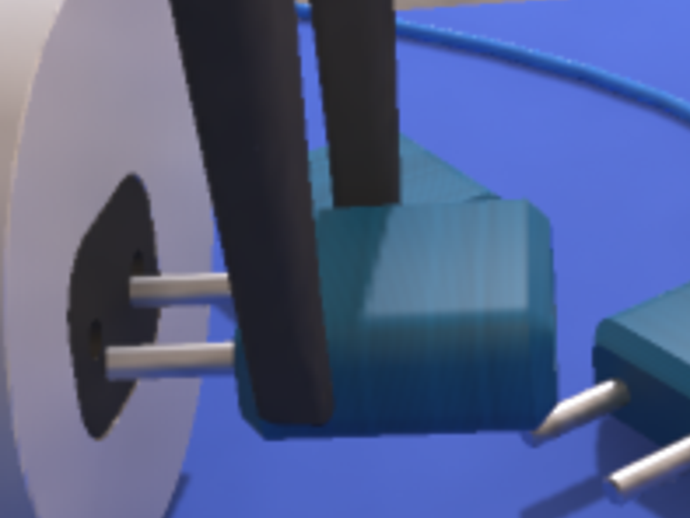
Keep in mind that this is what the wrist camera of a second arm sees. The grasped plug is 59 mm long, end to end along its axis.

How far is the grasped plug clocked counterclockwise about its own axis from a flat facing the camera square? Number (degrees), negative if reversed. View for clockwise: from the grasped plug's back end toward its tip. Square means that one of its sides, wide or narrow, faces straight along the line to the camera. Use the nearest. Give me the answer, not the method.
29
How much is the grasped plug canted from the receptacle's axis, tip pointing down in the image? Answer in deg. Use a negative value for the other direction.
4
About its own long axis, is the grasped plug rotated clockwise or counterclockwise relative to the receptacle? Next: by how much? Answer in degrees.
0°
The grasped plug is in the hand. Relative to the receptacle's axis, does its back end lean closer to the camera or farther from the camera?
Farther
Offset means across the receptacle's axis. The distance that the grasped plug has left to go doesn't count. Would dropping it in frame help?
No
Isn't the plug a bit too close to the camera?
Yes
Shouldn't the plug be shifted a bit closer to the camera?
No
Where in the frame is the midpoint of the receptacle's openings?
[117, 303]
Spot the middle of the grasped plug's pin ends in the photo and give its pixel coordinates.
[118, 327]
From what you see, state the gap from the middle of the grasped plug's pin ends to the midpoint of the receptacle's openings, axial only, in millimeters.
1.7 mm
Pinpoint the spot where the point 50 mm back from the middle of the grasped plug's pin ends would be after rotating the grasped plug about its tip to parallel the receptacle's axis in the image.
[483, 339]
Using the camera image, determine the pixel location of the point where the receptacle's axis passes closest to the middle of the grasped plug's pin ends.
[129, 303]
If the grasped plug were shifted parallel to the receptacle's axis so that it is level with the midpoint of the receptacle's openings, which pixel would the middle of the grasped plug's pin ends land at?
[106, 327]
